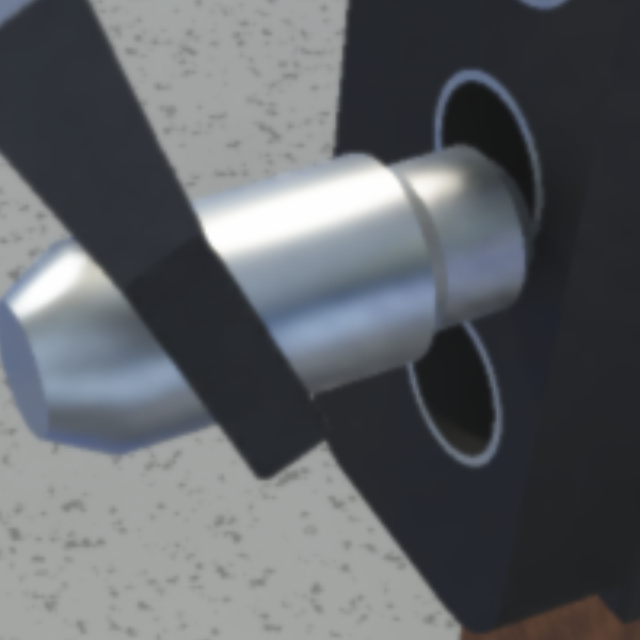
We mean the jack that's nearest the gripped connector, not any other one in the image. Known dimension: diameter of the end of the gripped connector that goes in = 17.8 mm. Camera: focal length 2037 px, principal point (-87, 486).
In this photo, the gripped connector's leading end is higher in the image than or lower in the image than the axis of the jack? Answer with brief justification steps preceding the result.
Tip at (501, 221), jack at (486, 165)
Gap along the axis ≈ 1.3 mm
Pushed straight in, it lands at (512, 217)
Its miss has a component of 57.2 px down in the image
Scale that way ≈ 9.5 px/mm
Offset = 57.2 / 9.5 = 6.0 mm
Answer: lower
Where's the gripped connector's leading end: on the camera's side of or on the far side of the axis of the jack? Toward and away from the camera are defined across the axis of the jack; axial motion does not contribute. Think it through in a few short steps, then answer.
Tip at (501, 221), jack at (486, 165)
Gap along the axis ≈ 1.3 mm
Pushed straight in, it lands at (512, 217)
Its miss has a component of 10.4 px towards the camera
Scale that way ≈ 4.8 px/mm
Offset = 10.4 / 4.8 = 2.2 mm
Answer: camera's side
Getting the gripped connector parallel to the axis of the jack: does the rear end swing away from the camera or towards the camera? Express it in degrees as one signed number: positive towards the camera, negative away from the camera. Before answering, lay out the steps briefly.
If it were straight, the gripped connector would be seen about 61° from end-on
It's seen about 63° from end-on
Its rear end leans 63 - 61 = 2° away from the camera, so its tip points towards the camera
Answer: 2
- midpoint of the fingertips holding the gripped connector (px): (204, 331)
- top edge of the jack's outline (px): (463, 81)
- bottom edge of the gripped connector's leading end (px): (517, 278)
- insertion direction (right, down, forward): [0.94, -0.29, 0.20]
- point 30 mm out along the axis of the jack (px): (230, 242)
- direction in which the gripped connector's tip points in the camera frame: [0.94, -0.30, 0.17]
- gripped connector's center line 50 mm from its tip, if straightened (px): (61, 354)
